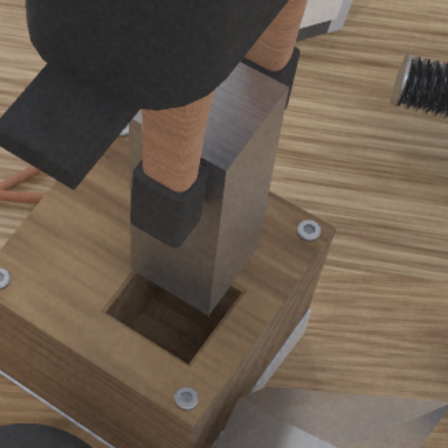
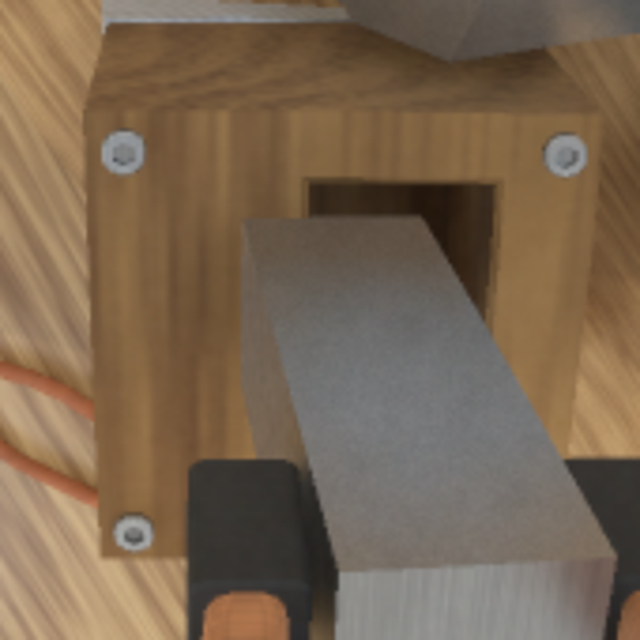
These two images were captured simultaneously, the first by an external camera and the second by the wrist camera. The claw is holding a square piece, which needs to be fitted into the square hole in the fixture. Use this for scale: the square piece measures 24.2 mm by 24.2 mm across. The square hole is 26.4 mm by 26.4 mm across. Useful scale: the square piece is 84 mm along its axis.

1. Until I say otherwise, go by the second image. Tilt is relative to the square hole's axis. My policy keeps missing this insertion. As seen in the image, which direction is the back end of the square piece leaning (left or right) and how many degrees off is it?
Right, 4 degrees

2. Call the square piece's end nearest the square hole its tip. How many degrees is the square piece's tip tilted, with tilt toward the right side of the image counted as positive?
-4°

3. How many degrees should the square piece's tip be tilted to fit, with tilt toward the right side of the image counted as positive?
4°

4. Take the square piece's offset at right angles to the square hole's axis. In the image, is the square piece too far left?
Yes

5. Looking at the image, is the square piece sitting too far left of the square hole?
Yes

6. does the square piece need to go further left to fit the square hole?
no
